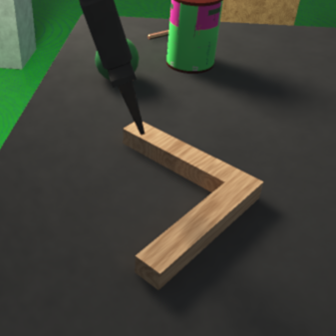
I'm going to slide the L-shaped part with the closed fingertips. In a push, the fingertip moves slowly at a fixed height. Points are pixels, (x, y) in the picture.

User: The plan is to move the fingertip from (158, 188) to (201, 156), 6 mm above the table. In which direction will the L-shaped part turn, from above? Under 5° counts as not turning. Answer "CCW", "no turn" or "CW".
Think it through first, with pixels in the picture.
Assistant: In the picture, it goes mostly right.
The center of mass is at (189, 189).
The push's line passes above the center of mass.
Pushing right, above the center of mass, turns it clockwise.
Answer: CW
